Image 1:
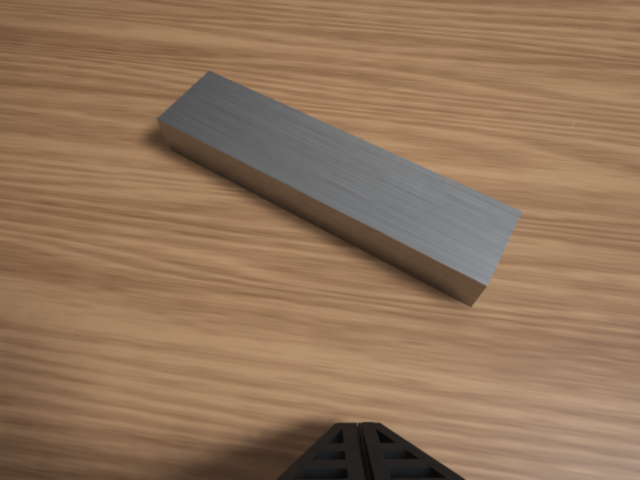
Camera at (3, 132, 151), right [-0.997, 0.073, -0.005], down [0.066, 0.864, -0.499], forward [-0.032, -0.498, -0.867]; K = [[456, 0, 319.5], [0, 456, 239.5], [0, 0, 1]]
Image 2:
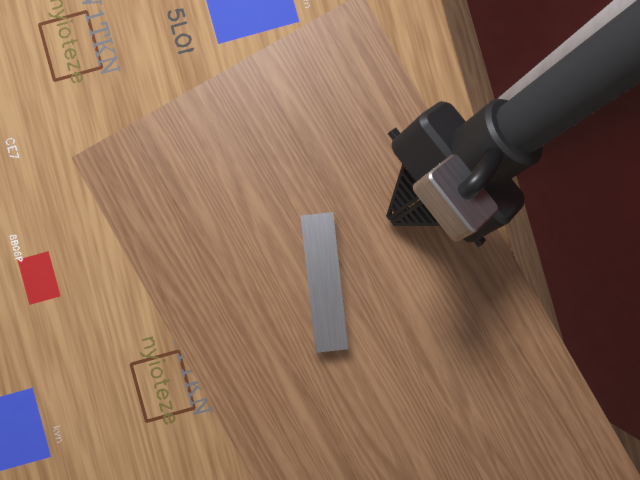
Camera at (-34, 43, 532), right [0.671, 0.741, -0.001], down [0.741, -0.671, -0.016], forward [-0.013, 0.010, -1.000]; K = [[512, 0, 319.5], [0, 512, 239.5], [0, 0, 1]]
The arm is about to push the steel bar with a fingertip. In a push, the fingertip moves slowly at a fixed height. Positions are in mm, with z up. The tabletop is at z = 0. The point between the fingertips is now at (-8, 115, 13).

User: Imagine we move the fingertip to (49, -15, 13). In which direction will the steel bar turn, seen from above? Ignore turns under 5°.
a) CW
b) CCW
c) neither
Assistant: a

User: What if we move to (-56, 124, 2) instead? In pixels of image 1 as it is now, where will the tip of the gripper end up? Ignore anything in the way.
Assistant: (519, 452)
